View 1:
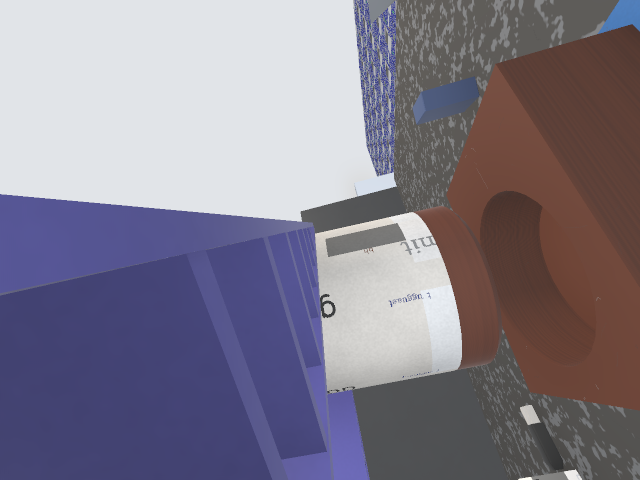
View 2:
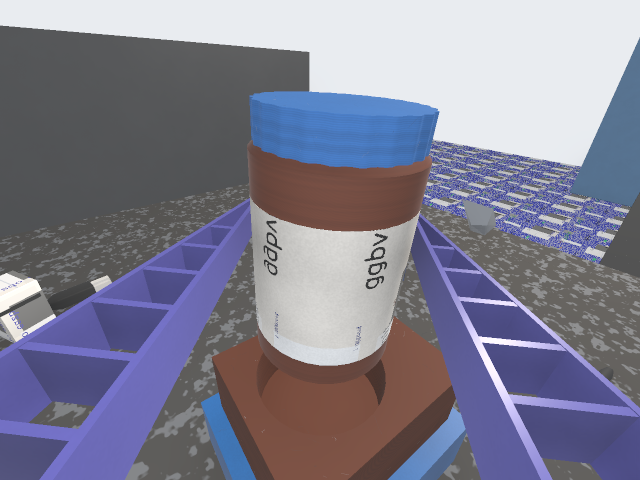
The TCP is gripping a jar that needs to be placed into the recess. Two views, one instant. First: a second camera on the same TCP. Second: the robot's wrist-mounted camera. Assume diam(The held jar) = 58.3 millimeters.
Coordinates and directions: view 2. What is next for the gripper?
Shift the jar 7 mm toward the camera. Then guide it straight in.
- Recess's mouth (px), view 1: (522, 275)
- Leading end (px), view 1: (460, 280)
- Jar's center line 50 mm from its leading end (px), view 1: (330, 307)
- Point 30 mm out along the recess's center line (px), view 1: (436, 294)
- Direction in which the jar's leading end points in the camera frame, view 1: [0.97, -0.22, -0.07]
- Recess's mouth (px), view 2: (321, 368)
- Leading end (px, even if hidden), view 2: (322, 328)
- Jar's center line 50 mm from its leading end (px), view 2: (331, 234)
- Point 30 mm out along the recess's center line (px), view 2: (323, 321)
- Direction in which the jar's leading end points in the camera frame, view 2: [-0.06, 0.86, 0.50]
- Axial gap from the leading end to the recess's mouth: 19 mm
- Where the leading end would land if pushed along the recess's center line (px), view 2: (320, 357)
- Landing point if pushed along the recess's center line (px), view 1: (511, 269)
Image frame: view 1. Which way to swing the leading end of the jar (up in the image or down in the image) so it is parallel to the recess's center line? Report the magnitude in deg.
Up, 1 deg
